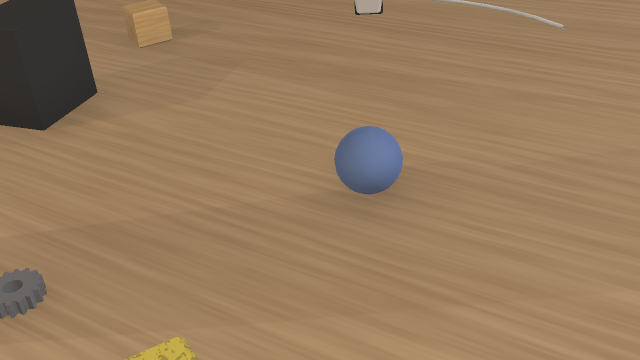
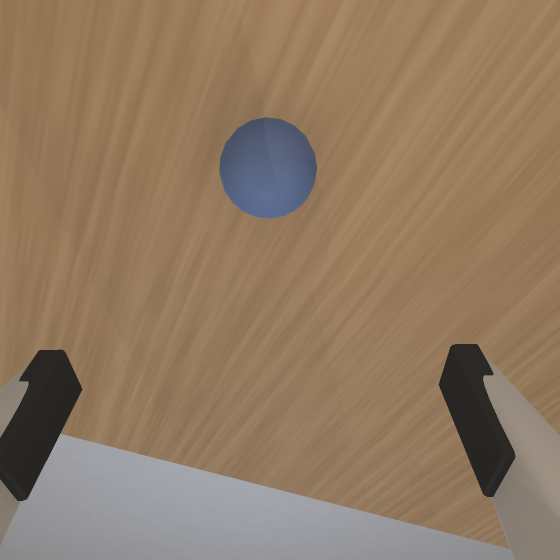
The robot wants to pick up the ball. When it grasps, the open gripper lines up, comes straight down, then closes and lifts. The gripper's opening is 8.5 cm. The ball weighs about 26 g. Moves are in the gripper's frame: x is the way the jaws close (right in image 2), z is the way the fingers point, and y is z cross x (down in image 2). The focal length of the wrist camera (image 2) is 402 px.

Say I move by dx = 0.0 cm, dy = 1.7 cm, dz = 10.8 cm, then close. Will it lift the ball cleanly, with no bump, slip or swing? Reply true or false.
false

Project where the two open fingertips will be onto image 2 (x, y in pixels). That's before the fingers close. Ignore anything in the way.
(181, 220) and (360, 217)
